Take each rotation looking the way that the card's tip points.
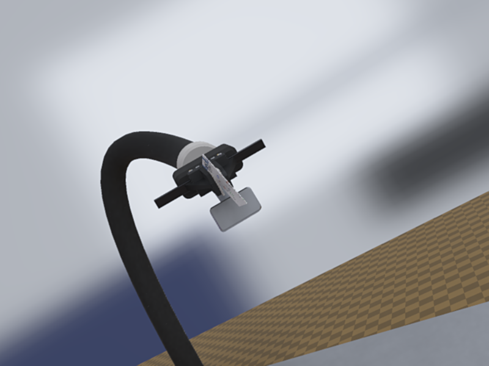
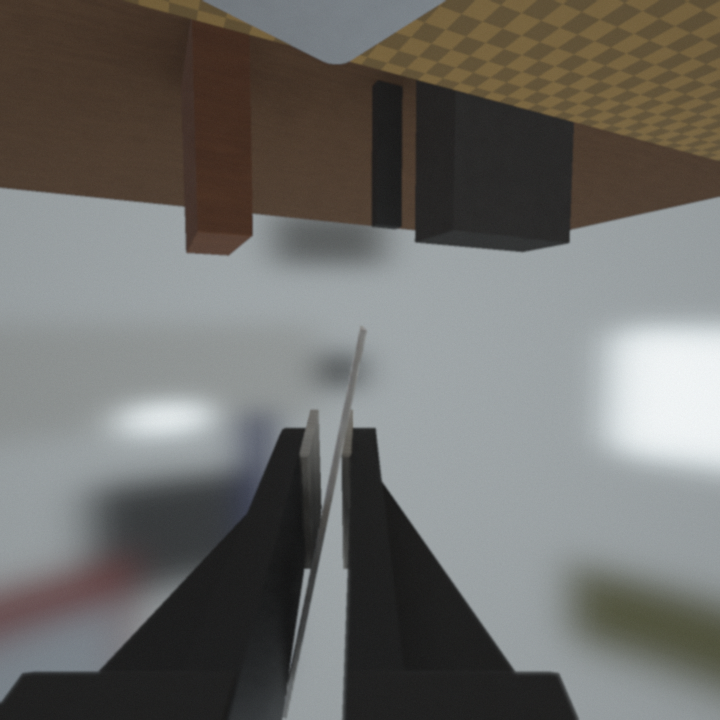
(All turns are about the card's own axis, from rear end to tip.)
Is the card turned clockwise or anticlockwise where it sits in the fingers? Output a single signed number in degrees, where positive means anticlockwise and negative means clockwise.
-11.6
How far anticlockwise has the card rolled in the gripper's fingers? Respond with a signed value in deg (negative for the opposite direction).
-11.6
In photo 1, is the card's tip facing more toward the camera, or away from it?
toward
